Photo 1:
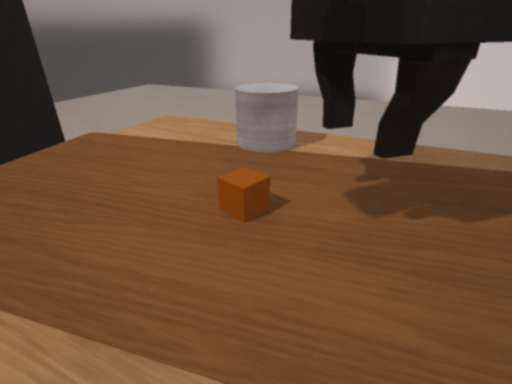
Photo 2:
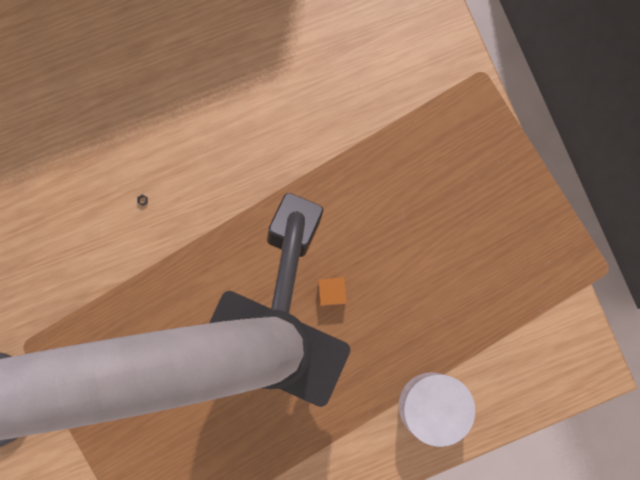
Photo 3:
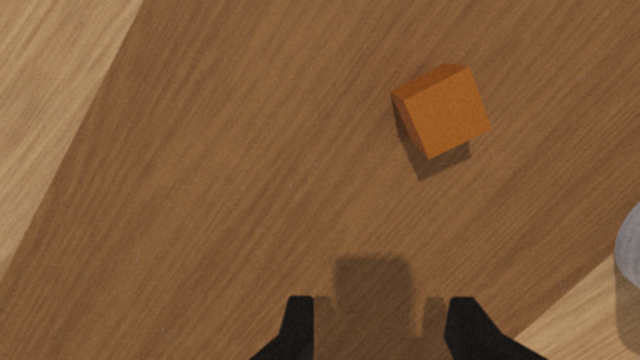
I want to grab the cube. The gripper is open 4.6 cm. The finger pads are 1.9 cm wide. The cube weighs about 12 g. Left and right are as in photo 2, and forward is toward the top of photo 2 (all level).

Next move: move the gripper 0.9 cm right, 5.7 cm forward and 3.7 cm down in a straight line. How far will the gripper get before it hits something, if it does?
About 5.0 cm
